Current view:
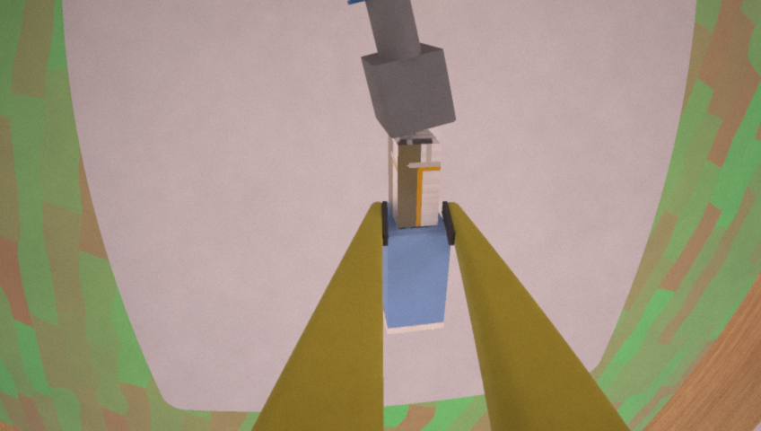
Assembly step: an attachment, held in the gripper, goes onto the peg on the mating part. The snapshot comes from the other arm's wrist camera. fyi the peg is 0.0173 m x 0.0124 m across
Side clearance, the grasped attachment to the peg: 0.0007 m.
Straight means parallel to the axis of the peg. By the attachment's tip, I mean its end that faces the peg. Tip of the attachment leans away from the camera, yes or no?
Yes
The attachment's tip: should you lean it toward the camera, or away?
toward
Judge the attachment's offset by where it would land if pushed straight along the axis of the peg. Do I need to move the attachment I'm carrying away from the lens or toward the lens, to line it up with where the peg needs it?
I need to move it away from the lens.
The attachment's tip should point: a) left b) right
a
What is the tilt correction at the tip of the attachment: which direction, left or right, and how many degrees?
Left, 12°
